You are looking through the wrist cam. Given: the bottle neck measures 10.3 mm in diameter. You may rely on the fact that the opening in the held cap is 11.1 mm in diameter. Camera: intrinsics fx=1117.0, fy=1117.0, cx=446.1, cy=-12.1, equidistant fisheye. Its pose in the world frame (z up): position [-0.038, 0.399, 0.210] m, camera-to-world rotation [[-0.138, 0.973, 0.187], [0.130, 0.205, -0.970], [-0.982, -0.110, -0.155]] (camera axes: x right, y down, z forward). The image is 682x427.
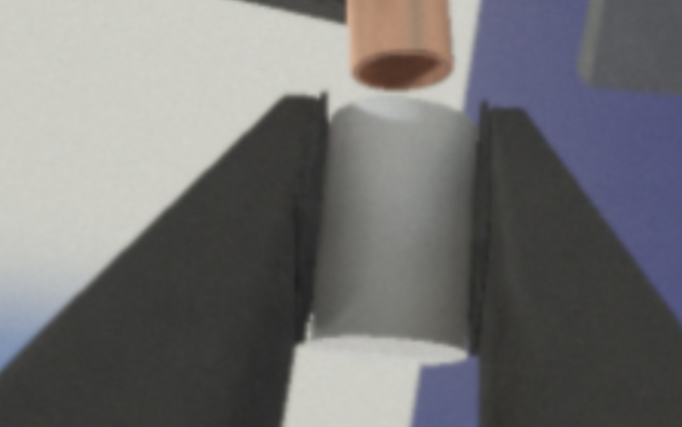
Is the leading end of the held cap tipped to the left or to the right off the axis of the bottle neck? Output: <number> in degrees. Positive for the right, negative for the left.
+7

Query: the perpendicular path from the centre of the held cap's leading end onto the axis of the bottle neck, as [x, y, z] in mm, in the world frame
[-1.8, 2.2, 0.3]

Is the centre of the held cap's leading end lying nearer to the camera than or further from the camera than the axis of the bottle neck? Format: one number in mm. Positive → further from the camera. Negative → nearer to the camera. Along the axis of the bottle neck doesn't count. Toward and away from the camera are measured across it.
+3

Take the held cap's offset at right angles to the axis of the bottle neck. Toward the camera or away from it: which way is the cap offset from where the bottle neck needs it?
Away

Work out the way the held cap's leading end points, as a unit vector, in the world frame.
[-0.78, -0.63, -0.03]

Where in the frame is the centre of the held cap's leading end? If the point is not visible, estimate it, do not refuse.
(403, 124)

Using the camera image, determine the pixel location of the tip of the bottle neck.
(402, 72)

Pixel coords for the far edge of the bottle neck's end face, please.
(403, 92)

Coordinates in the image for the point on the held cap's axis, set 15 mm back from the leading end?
(393, 272)

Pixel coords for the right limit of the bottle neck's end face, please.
(455, 69)

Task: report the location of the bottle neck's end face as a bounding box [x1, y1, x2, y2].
[350, 50, 454, 92]

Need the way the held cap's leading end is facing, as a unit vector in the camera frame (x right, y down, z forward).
[0.05, -0.88, 0.47]

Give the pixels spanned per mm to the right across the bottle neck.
10.2

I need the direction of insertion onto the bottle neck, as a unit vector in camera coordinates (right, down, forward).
[-0.07, -0.88, 0.46]

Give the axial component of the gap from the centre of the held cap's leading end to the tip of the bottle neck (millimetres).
4

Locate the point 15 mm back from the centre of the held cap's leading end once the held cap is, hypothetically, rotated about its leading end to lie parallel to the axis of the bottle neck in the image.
(412, 272)

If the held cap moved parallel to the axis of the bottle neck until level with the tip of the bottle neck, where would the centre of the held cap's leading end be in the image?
(401, 83)
